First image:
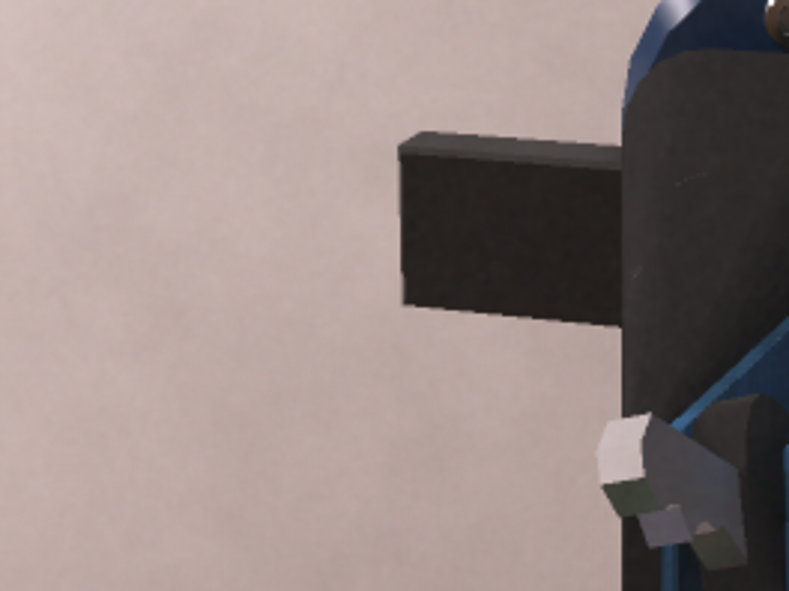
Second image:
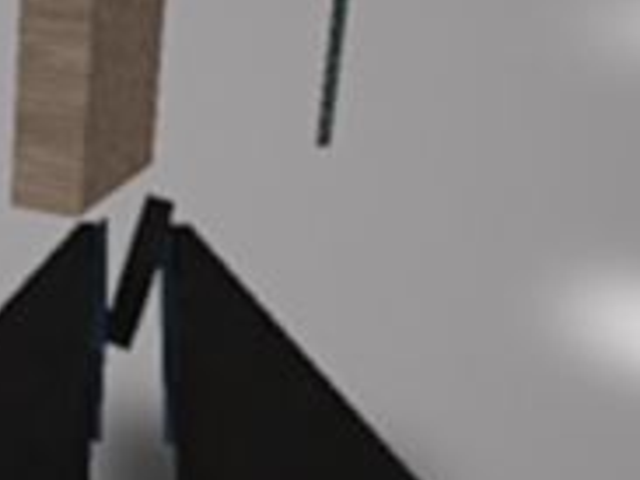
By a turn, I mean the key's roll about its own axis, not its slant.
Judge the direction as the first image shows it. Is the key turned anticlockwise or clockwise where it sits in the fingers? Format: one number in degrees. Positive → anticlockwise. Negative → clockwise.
17
